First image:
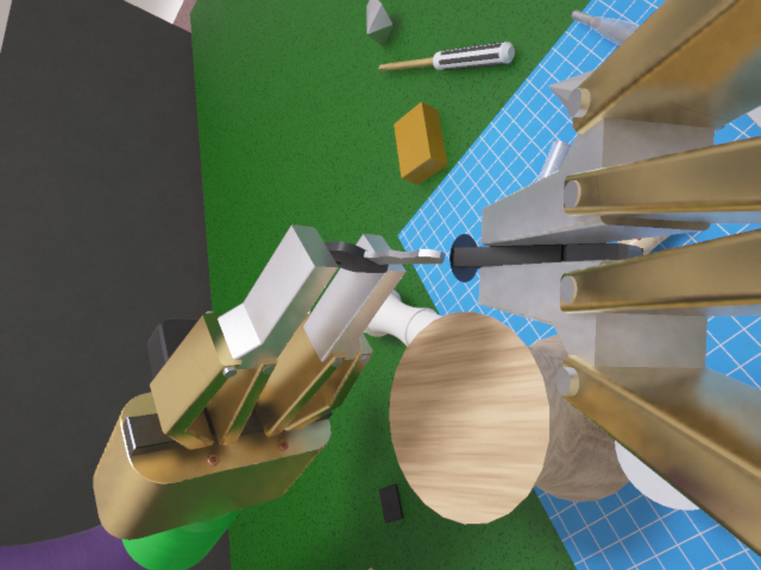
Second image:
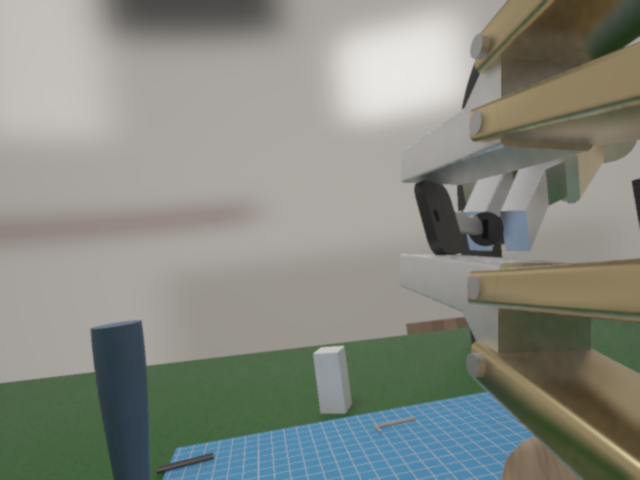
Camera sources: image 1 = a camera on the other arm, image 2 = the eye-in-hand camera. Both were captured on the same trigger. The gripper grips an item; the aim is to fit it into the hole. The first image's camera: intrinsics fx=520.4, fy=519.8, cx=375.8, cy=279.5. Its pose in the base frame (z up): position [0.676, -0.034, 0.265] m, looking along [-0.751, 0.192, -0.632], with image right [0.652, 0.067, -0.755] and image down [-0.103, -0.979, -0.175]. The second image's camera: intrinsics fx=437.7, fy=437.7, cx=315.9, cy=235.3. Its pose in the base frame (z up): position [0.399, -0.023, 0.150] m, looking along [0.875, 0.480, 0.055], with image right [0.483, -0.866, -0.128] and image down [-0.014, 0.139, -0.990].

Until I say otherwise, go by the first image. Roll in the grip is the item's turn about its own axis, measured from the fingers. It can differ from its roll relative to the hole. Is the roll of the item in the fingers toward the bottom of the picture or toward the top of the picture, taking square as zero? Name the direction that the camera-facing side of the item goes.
up
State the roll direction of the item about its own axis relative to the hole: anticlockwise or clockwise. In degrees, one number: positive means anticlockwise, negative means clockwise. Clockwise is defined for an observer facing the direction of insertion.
17
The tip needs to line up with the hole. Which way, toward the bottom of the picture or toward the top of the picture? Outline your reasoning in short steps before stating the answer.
Tip at (442, 256), hole at (465, 258)
Gap along the axis ≈ 7.1 mm
Pushed straight in, it lands at (462, 255)
Its miss has a component of 2.3 px toward the top of the picture
Scale that way ≈ 3.54 px/mm
Offset = 2.3 / 3.54 = 0.6 mm
So: down
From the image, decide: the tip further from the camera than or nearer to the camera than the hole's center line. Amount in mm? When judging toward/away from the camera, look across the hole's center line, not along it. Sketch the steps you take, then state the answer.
The first image: tip at (442, 256), hole at (465, 258)
The second image: tip at (478, 224), hole at (485, 229)
Let g be the gap along the axis, d the offset away from the first image's camera, and s the offset downward in the first image
s ≈ -0.6 mm
In the first image it looks 6.4 mm out along the axis: 0.8 g - 0.6 d = 6.4
In the second image it looks -1.2 mm across the axis (down is positive): 1.0 d - 0.09 s = -1.2
Solving: g = 7.1 mm, d = -1.3 mm
So: nearer, 1.3 mm
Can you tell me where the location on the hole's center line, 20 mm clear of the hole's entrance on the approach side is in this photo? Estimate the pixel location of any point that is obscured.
(413, 258)
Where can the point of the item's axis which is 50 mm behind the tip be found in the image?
(335, 258)
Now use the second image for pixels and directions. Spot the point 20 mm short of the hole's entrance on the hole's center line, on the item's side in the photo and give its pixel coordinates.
(469, 226)
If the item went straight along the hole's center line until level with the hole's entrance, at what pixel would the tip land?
(483, 225)
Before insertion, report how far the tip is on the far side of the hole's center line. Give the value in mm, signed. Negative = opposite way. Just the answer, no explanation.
0.8
